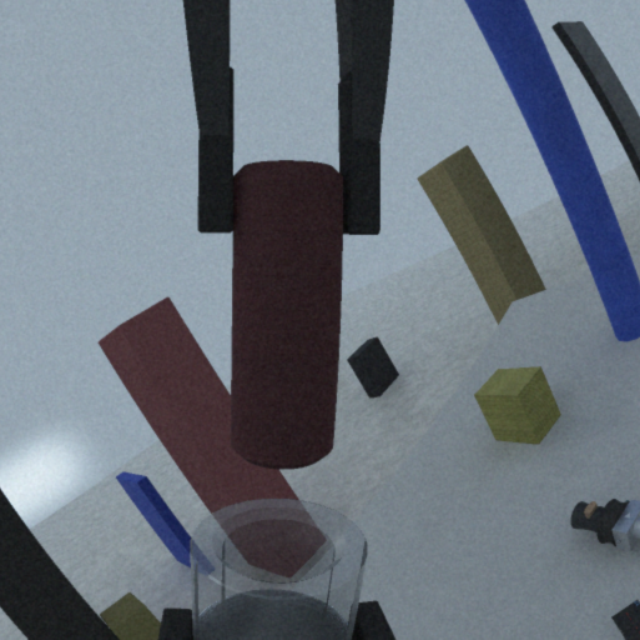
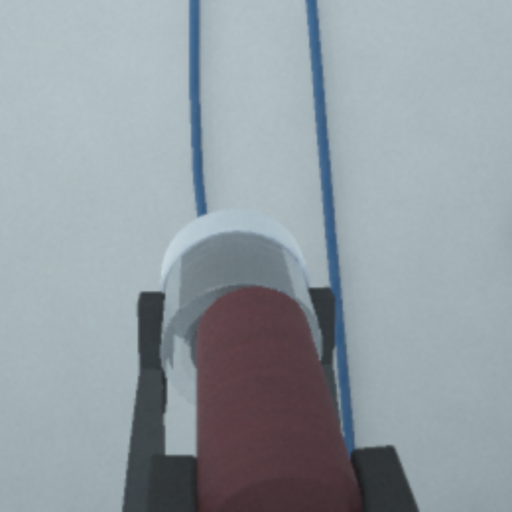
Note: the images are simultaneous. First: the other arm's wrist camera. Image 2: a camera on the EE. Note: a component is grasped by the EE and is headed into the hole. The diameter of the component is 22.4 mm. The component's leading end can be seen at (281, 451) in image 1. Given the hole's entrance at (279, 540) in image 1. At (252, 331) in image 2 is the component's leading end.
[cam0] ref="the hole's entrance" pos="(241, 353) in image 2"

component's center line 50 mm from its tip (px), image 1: (288, 218)
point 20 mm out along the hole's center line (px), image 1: (284, 456)
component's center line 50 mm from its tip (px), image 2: (274, 482)
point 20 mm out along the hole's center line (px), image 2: (247, 400)
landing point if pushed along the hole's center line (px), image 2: (248, 300)
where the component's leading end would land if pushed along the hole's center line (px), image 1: (278, 507)
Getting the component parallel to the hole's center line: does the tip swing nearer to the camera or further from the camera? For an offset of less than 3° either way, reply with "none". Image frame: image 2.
none
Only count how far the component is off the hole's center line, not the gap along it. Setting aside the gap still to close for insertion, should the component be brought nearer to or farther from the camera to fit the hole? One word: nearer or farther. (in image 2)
farther
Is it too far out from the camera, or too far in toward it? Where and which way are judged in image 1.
Too far out from the camera, 14 mm.
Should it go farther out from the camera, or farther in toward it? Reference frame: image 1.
Farther in toward the camera, 14 mm.
